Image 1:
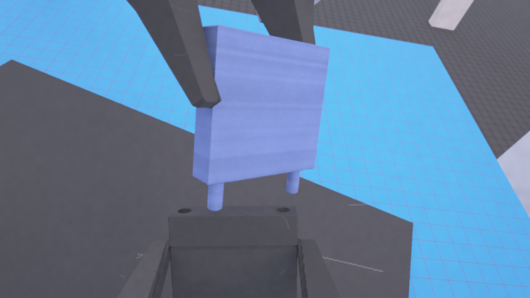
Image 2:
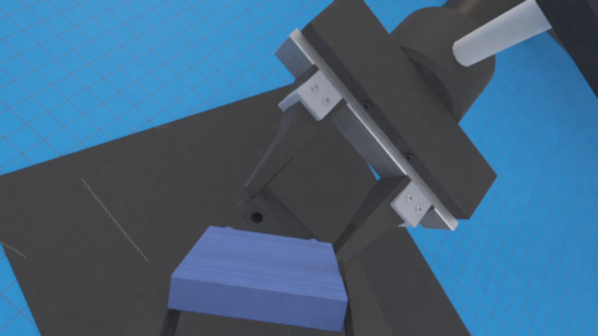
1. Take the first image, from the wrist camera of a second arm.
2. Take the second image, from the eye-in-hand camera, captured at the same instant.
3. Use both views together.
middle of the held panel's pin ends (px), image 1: [256, 199]
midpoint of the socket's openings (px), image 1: [234, 210]
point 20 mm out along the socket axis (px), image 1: [232, 155]
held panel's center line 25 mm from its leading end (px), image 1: [263, 131]
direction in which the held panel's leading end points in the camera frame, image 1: [-0.10, 0.97, 0.21]
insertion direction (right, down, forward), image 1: [0.01, 0.99, 0.17]
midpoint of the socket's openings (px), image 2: [284, 246]
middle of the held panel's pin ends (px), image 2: [270, 237]
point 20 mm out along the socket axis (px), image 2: [285, 270]
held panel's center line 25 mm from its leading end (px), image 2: [266, 260]
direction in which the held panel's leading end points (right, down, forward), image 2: [-0.01, -0.13, 0.99]
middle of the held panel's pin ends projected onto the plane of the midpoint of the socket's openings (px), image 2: [271, 233]
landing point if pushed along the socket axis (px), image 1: [256, 209]

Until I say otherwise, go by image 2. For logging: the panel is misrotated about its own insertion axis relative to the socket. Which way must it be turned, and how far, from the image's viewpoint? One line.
clockwise 40 degrees

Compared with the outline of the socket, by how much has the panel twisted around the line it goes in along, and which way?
Anticlockwise, 40°.

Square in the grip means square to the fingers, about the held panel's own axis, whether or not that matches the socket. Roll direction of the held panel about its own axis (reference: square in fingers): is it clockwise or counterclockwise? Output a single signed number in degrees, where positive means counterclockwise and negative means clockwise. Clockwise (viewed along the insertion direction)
-9

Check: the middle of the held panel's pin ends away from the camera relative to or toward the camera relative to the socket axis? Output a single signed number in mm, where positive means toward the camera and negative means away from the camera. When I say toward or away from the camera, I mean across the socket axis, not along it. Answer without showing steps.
5.6

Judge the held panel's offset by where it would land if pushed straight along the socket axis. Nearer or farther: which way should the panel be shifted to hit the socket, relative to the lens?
Farther

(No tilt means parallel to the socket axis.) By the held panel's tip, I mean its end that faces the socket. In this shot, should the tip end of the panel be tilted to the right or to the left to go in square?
It should be tilted to the left.

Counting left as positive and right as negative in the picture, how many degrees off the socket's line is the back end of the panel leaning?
2°

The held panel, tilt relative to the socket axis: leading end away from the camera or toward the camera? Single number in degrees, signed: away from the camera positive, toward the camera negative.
6

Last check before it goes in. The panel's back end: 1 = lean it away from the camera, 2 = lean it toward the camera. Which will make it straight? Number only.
1
